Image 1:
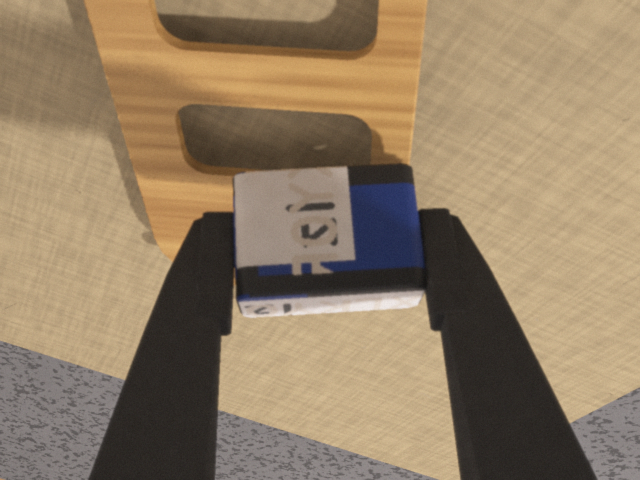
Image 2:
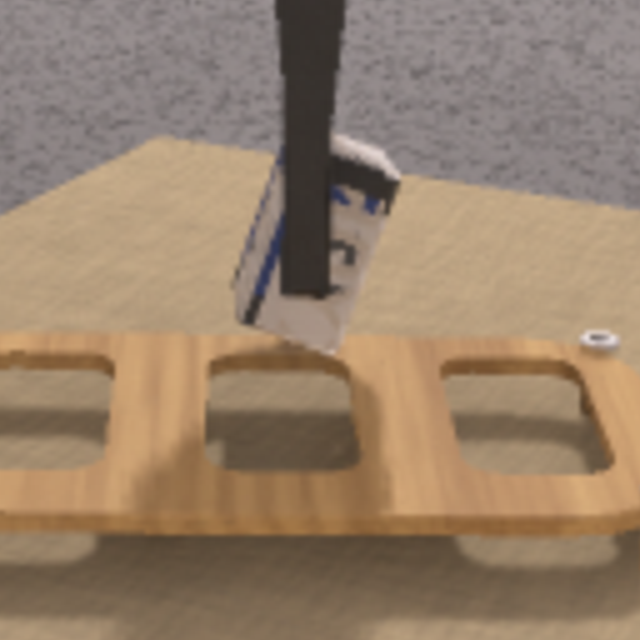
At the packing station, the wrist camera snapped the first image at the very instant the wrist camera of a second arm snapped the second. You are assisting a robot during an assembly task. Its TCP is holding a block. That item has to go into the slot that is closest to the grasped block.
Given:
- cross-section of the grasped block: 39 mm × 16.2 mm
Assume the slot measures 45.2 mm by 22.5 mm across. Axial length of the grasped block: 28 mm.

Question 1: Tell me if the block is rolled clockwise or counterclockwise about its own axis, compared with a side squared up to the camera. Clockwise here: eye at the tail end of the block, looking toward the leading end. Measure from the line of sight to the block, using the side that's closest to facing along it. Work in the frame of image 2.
counterclockwise
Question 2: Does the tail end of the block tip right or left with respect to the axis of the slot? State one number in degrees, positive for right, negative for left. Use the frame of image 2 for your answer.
18
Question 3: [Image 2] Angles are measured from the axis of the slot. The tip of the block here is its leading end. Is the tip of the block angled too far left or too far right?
Too far left
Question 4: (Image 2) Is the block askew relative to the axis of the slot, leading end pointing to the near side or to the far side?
near side
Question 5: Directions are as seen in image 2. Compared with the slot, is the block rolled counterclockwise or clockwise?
clockwise
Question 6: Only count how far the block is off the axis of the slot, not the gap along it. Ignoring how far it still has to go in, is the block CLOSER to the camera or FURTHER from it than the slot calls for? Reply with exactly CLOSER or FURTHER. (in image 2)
FURTHER
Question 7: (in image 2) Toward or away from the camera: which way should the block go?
Toward the camera
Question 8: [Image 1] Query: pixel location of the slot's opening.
(274, 146)
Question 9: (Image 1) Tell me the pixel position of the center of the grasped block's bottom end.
(322, 182)
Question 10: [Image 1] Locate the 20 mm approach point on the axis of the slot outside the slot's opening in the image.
(259, 209)
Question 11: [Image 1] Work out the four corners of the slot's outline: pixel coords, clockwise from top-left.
(171, 102), (373, 115), (369, 186), (186, 172)
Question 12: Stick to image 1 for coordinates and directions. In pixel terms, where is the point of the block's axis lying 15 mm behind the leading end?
(327, 245)
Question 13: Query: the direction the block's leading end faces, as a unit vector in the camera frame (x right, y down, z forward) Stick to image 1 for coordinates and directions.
[-0.07, -0.93, 0.35]
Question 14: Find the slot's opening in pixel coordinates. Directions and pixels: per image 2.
(280, 409)
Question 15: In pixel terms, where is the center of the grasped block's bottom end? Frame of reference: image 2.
(282, 317)
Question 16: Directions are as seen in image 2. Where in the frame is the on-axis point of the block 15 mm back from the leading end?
(315, 225)
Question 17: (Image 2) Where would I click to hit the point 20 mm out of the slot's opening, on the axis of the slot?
(283, 284)
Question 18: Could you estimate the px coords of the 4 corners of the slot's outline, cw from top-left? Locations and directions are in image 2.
(207, 353), (347, 354), (364, 473), (205, 471)
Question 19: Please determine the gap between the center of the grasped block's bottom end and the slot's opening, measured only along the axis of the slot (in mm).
10.1 mm
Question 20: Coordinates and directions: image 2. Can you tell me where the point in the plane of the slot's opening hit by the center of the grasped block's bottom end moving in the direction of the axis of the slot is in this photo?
(280, 377)
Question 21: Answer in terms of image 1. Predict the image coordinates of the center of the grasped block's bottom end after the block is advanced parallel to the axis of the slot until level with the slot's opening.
(327, 151)
